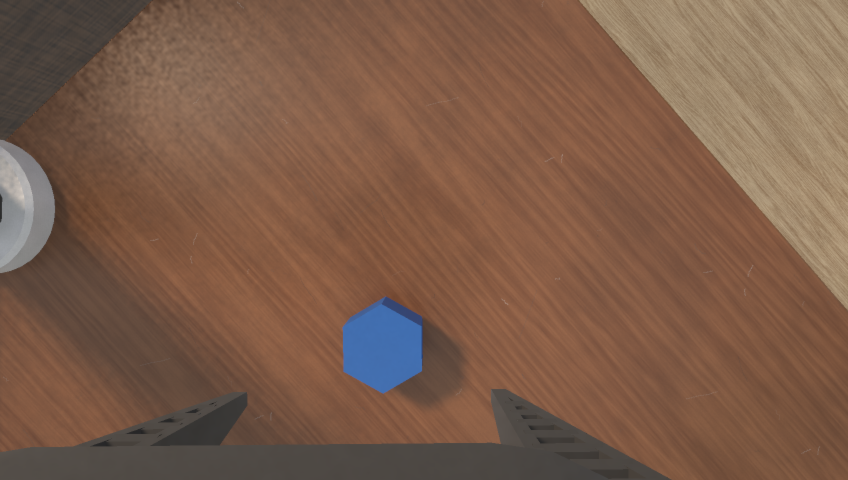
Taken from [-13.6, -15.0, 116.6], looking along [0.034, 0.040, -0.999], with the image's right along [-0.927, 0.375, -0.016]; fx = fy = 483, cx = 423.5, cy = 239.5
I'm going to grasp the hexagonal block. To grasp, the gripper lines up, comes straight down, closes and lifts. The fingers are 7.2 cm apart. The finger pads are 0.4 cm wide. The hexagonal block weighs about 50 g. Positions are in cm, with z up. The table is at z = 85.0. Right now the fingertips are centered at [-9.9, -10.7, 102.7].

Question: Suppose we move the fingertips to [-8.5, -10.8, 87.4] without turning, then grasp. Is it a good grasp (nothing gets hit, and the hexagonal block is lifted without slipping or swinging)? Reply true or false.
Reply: false

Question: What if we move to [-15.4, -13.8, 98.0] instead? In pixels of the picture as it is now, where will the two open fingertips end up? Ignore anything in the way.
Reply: [392, 229] and [580, 226]

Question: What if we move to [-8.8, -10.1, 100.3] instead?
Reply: [252, 400] and [460, 398]

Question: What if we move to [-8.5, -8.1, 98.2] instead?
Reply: [285, 428] and [468, 426]

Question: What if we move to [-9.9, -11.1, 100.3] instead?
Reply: [269, 361] and [478, 358]
